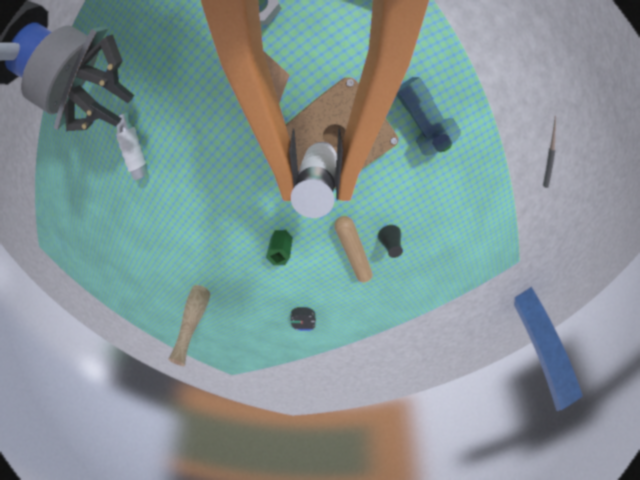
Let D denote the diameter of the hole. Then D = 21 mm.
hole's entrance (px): (335, 136)
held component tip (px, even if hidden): (322, 153)
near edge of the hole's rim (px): (333, 124)
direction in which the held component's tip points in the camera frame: [0.07, -0.64, 0.77]
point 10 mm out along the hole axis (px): (335, 138)
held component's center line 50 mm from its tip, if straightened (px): (322, 179)
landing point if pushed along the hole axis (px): (321, 144)
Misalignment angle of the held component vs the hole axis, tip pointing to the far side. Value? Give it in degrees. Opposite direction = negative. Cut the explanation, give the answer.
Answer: 1
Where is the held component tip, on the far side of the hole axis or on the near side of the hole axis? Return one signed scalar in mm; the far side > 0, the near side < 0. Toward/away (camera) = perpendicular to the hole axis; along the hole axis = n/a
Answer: 6.4
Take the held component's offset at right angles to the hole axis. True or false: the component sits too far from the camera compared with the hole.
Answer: True
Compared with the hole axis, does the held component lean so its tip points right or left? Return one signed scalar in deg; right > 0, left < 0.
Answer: 4
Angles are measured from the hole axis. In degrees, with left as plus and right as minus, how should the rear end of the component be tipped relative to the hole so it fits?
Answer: -4°
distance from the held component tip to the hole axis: 13.8 mm
